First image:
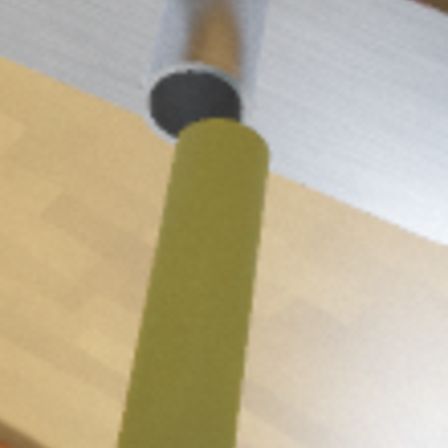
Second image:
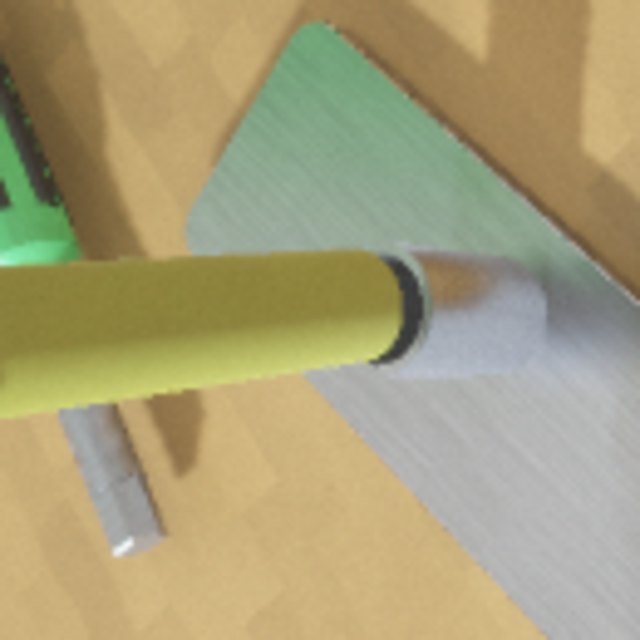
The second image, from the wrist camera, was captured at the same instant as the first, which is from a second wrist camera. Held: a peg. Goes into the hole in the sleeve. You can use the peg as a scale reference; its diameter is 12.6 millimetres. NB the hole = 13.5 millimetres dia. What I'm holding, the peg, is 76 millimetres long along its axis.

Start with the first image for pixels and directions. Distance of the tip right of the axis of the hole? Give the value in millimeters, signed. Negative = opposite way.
+4.7
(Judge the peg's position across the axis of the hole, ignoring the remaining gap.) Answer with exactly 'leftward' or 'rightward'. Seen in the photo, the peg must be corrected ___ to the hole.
leftward
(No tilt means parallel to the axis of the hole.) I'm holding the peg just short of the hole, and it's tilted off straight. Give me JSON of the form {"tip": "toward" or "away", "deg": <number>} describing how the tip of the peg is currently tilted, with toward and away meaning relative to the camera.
{"tip": "toward", "deg": 6}
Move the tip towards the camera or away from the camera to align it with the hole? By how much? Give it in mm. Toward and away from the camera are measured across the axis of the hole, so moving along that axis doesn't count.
away, 2.1 mm
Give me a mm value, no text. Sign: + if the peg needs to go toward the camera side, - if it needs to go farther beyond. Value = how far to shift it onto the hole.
-2.1
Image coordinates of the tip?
(223, 145)
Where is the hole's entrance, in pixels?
(195, 107)
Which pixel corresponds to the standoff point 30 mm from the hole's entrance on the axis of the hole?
(162, 265)
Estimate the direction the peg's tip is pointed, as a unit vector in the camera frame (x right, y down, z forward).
[0.21, -0.72, 0.66]
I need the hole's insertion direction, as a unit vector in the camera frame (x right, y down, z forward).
[0.21, -0.64, 0.74]
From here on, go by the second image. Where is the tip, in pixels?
(363, 304)
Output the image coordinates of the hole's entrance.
(377, 309)
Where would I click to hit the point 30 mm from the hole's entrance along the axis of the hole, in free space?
(187, 298)
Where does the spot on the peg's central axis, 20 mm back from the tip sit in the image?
(229, 318)
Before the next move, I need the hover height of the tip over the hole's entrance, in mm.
9.0 mm
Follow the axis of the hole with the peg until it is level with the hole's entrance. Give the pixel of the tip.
(412, 307)
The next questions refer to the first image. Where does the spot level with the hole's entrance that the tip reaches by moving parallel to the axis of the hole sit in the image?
(230, 102)
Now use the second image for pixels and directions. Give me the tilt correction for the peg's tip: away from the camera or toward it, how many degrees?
Away from the camera, 2°
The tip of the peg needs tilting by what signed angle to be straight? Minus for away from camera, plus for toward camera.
-2°
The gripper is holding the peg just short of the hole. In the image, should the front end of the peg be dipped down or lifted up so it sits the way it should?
down
